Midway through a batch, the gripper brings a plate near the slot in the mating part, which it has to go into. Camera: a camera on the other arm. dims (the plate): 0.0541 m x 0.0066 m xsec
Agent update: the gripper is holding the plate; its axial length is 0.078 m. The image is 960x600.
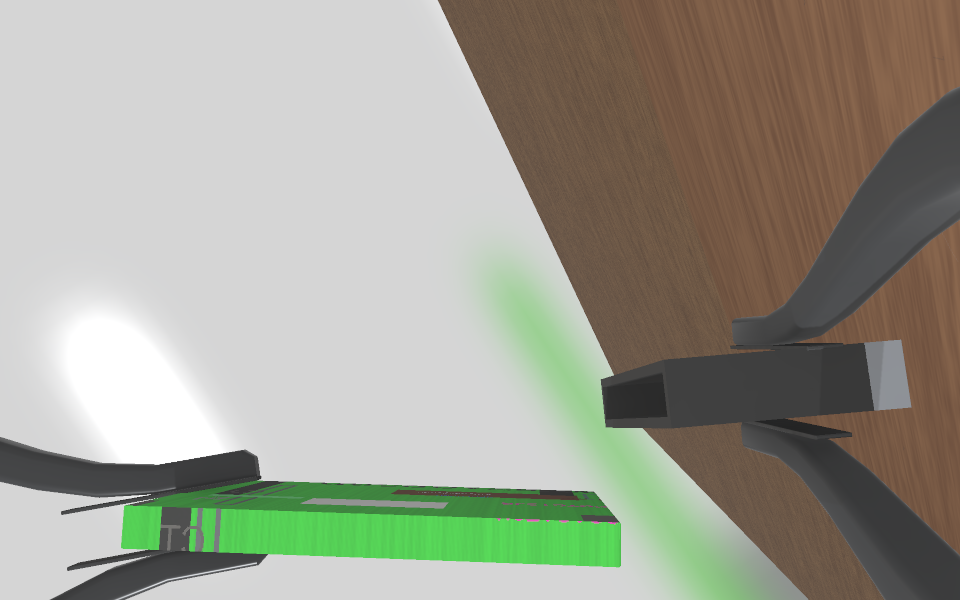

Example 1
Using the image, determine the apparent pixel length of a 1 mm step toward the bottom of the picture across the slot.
5.3

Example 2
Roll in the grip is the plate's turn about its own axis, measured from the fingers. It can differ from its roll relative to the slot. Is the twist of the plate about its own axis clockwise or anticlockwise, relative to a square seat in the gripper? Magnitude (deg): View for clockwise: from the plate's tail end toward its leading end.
0 degrees

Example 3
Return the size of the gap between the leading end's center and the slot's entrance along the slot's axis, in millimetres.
7.3 mm

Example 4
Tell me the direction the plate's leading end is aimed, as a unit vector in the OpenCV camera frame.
[1.00, 0.02, -0.06]

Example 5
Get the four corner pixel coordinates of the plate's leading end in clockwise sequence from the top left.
(594, 491), (621, 522), (620, 567), (594, 523)

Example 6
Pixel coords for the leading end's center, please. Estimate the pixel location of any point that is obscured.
(605, 522)

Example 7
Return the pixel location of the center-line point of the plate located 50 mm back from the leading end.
(335, 513)

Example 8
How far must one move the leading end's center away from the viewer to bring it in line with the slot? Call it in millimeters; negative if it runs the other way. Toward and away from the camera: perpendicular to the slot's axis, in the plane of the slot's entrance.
0.9

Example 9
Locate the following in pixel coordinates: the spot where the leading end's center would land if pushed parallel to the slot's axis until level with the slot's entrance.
(645, 519)

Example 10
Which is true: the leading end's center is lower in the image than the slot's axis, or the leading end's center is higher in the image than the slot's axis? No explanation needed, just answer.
Lower

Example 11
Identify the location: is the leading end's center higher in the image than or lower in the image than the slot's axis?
Lower

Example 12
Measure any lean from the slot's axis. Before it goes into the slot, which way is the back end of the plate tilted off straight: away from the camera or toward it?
The back end is tilted 5° away from the camera.

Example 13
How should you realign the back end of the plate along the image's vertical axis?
Tilt it down

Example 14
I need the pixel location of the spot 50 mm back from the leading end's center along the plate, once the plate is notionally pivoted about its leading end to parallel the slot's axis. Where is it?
(331, 548)

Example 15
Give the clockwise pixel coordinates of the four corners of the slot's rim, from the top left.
(602, 387), (662, 371), (667, 416), (606, 419)

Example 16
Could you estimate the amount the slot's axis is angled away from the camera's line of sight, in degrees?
78 degrees

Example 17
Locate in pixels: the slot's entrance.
(629, 399)
